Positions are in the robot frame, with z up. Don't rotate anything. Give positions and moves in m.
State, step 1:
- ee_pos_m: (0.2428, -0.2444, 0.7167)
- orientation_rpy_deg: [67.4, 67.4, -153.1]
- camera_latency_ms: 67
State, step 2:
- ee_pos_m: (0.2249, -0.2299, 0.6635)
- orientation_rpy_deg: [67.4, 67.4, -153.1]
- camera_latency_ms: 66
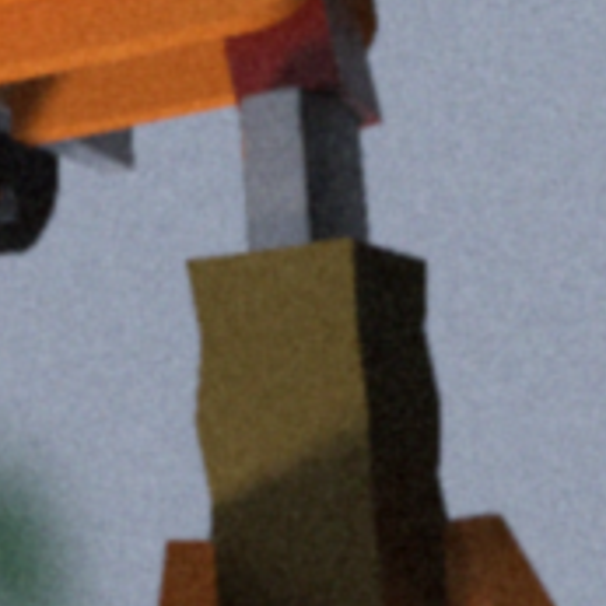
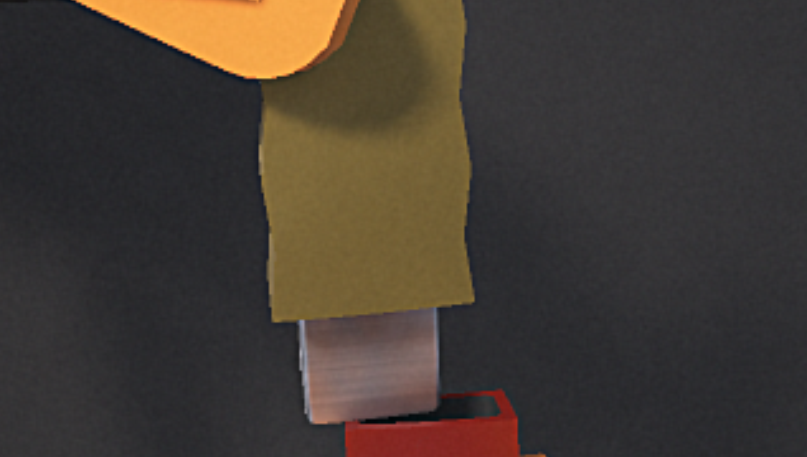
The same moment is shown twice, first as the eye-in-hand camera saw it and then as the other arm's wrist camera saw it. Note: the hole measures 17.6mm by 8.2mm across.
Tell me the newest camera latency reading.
66 ms
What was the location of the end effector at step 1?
(0.2428, -0.2444, 0.7167)
